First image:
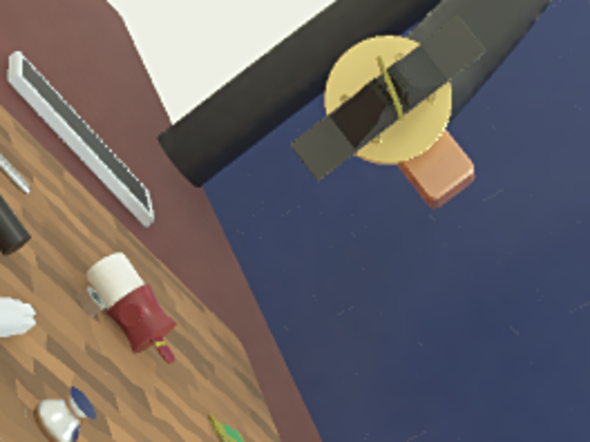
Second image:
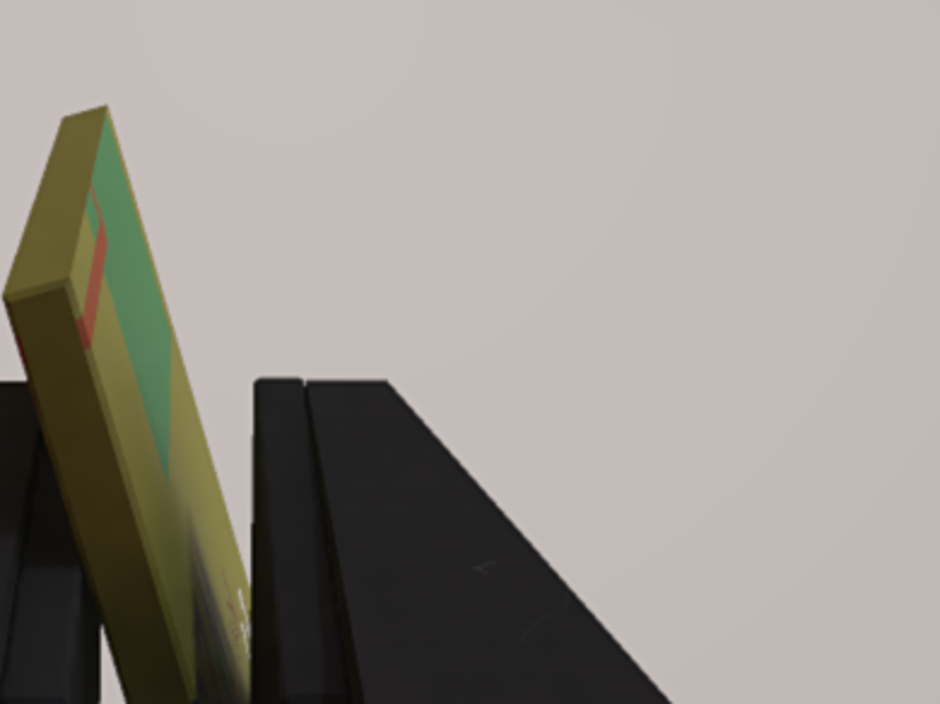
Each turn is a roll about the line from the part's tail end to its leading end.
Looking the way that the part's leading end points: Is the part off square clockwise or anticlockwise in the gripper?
anticlockwise

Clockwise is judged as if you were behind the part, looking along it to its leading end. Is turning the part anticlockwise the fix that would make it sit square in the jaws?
no
